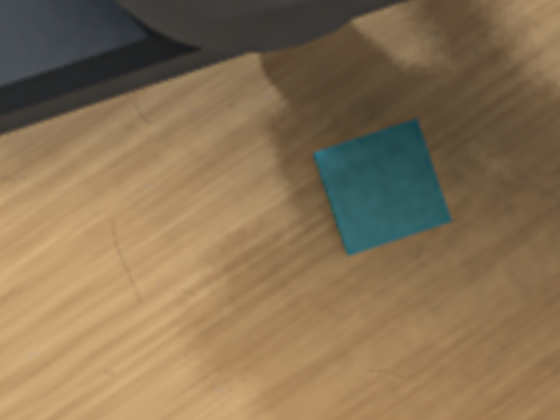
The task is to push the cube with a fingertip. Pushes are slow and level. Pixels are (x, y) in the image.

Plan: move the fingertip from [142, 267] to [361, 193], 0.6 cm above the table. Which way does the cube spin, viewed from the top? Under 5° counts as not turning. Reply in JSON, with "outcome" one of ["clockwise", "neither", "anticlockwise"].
{"outcome": "neither"}
